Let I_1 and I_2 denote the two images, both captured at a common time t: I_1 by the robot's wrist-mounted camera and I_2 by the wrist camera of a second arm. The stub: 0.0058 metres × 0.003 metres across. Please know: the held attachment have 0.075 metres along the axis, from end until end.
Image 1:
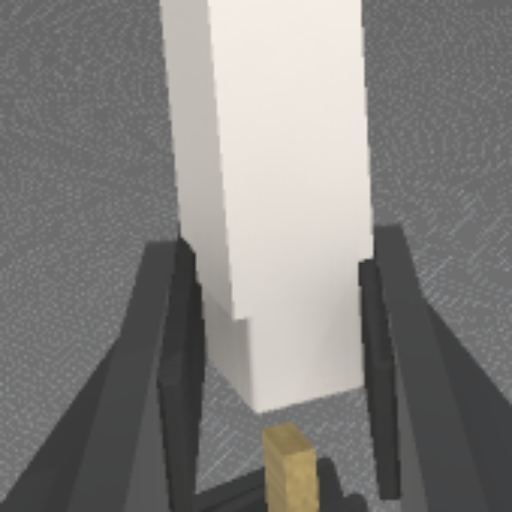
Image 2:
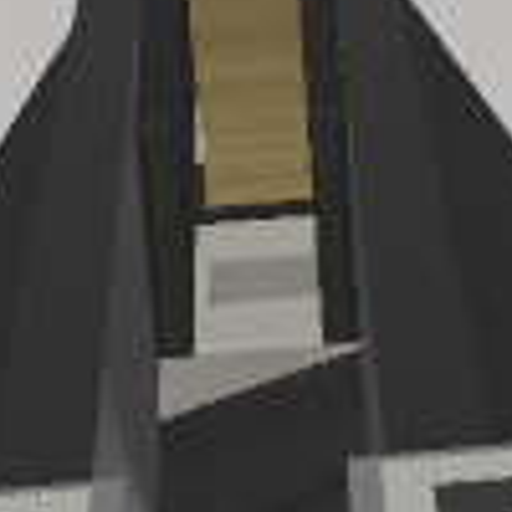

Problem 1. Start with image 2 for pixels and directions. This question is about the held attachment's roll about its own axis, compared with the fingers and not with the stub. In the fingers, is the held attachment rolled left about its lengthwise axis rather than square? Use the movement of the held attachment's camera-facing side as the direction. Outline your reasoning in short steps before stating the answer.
Across its leading end, its midline runs from x=146, y=288 to x=380, y=268
Square in the fingers, that would run from x=153, y=316 to x=369, y=241
So it's rolled about 21° left
Final answer: Yes
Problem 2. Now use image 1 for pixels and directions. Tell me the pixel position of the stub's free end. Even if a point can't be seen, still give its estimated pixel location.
x=287, y=438
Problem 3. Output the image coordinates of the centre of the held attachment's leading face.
x=284, y=371
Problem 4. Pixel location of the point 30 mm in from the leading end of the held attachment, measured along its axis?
x=261, y=55
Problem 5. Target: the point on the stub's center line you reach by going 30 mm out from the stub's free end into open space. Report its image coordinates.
x=265, y=132
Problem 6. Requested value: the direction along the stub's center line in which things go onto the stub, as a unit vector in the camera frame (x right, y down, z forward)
[0.03, 0.95, 0.31]
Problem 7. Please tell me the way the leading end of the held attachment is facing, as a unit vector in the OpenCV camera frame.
[0.03, 0.95, 0.31]
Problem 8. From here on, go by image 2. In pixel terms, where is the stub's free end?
x=259, y=184
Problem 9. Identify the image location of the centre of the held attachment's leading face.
x=263, y=278
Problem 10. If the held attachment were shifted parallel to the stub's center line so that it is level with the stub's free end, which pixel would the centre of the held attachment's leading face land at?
x=255, y=184
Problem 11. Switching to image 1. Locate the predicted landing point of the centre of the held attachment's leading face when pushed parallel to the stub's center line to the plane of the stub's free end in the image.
x=289, y=439
